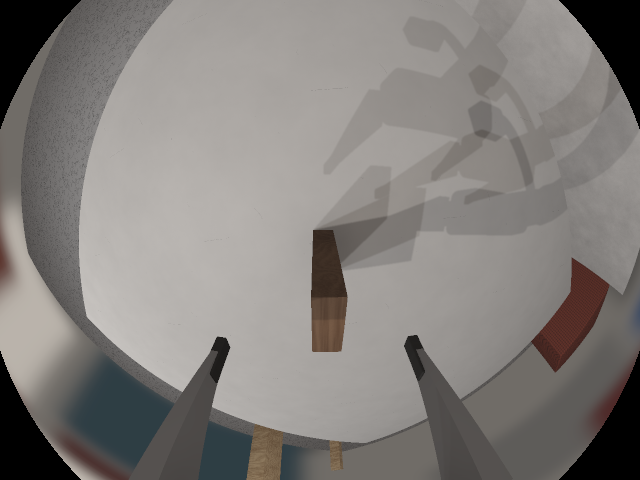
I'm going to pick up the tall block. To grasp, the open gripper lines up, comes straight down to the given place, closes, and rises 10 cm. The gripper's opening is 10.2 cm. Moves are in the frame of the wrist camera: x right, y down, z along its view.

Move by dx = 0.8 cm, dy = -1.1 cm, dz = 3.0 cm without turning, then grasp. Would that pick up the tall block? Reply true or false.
true

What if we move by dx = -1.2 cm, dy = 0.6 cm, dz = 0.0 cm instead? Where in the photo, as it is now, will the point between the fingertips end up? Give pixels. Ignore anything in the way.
[295, 356]

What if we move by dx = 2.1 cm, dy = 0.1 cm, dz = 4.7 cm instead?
[344, 319]

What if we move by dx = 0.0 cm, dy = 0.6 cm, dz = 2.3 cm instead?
[317, 338]

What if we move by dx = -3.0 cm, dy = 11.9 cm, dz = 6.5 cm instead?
[289, 409]

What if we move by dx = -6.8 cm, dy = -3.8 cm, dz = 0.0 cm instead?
[196, 276]

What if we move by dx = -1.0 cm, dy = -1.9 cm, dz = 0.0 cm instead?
[298, 316]

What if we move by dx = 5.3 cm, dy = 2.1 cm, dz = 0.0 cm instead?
[404, 370]

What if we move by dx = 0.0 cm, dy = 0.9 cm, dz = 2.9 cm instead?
[317, 339]
